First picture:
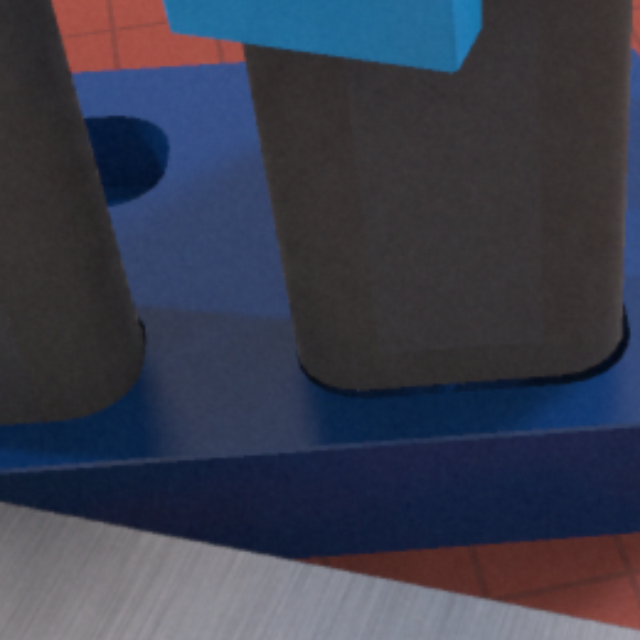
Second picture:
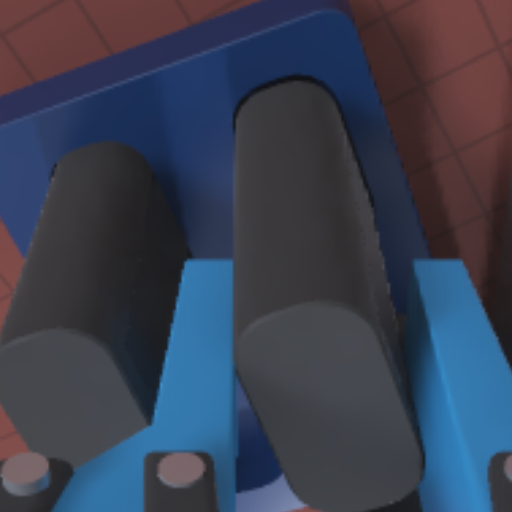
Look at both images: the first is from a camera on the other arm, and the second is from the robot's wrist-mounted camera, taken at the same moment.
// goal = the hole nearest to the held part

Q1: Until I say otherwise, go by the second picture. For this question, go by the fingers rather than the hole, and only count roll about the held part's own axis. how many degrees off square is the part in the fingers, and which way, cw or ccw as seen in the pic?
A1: 21° ccw
